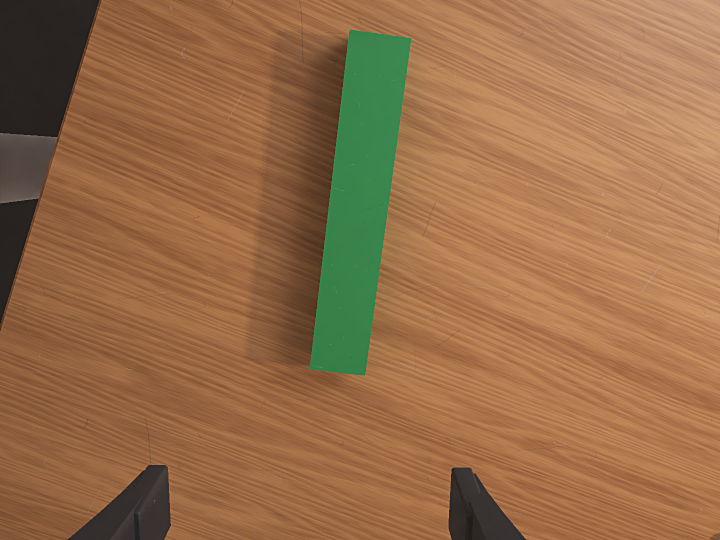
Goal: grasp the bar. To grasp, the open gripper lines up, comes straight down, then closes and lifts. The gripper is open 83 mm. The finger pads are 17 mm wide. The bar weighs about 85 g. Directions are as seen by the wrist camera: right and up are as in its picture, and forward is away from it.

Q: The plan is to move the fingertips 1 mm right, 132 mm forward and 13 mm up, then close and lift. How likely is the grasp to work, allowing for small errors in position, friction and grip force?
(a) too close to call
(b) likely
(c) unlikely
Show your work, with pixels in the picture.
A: Open fingertips: (256, 371) and (413, 373)
Their height above the table: 8 mm
Way in: clear.
The fingers overlap it by 13 mm from their tips.
Width at the pads: 28 mm
Once gripped, the pads press on it head-on.
Weight: about 85 g
Center of mass: (357, 210), 81 mm horizontally from the middle of where it's gripped
The pads can hold that.
Answer: b
